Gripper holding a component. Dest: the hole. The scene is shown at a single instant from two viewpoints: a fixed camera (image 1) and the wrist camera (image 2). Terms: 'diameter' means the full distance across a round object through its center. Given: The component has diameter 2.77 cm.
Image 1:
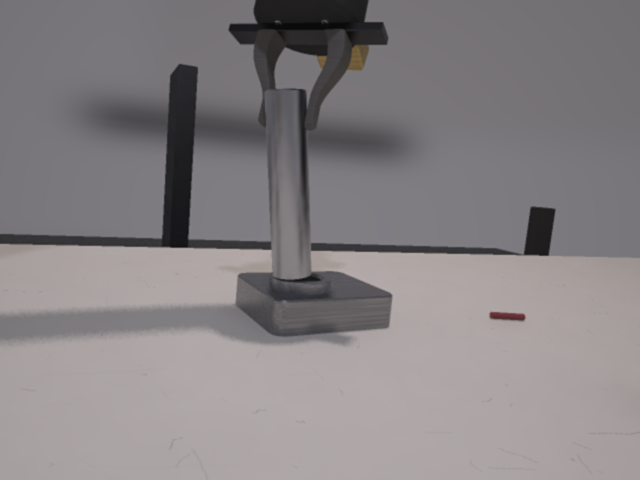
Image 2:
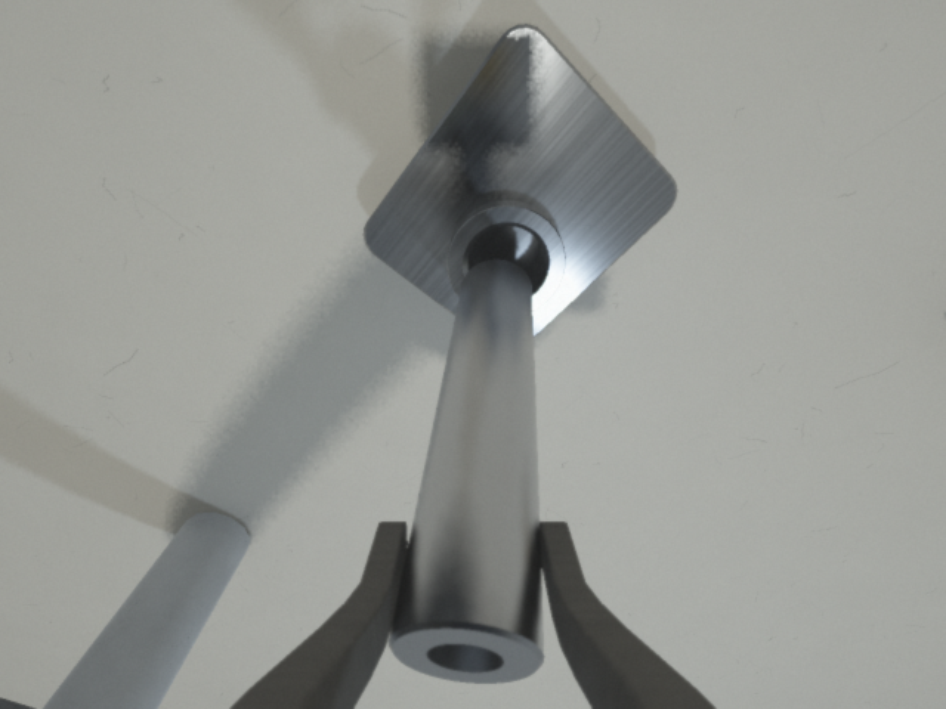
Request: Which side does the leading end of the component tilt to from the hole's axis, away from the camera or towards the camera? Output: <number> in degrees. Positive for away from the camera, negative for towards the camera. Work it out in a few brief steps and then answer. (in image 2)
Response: Leading end at x=496, y=291
50 mm back along its center line: x=489, y=376
If it were straight, that would be at x=502, y=361
The difference has a component of 15.3 px away from the camera
At about 2.77 px/mm, that's 15.3 / 2.77 = 5.5 mm
Its rear end leans asin(5.5 / 50) = 6° that way, so its leading end points towards the camera
Answer: -6

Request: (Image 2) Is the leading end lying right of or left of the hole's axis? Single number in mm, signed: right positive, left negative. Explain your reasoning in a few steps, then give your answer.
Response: Leading end at x=496, y=291, hole at x=506, y=266
Gap along the axis ≈ 2.9 mm
Pushed straight in, it lands at x=496, y=288
Its miss has a component of 12.1 px left
Scale that way ≈ 2.58 px/mm
Offset = 12.1 / 2.58 = 4.7 mm
Answer: -4.7

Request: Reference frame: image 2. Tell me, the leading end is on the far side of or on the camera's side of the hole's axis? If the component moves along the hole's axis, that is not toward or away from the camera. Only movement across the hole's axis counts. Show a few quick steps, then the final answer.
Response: Image 2: leading end at x=496, y=291, hole at x=506, y=266
Image 1: leading end at x=292, y=273, hole at x=301, y=276
Let g be the gap along the axis, d the offset away from image 2's camera, and s the offset to the right in image 2
s ≈ -4.7 mm
In image 2 it looks 9.1 mm out along the axis: 0.36 g + 0.93 d + 0.03 s = 9.1
In image 1 it looks 1.3 mm out along the axis: 0.98 g - 0.2 d - 0.05 s = 1.3
Solving: g = 2.9 mm, d = 8.8 mm
Answer: far side
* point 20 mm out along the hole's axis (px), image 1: x=303, y=249
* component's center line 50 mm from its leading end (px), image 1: x=289, y=203
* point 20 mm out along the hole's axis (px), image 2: x=509, y=287
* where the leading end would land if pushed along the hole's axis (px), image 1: x=291, y=277

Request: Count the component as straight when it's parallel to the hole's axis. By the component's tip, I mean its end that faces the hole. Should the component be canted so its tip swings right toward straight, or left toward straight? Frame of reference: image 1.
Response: Left

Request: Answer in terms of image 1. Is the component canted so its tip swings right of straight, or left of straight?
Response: Right
